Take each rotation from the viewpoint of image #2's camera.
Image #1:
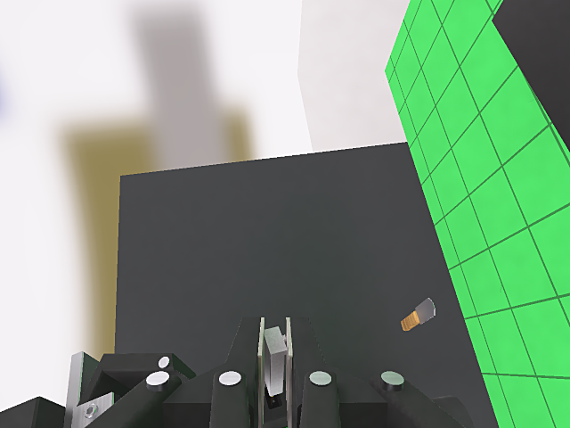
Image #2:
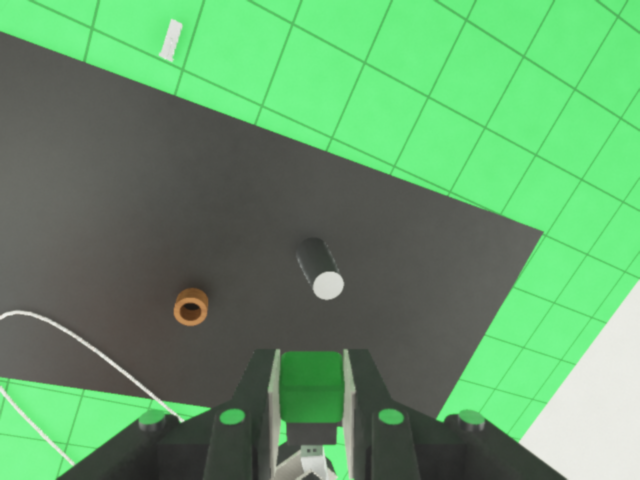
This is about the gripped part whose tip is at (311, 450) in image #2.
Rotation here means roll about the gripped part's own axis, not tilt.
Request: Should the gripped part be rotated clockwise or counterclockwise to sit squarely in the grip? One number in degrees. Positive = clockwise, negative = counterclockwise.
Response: -17

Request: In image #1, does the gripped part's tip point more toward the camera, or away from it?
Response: away
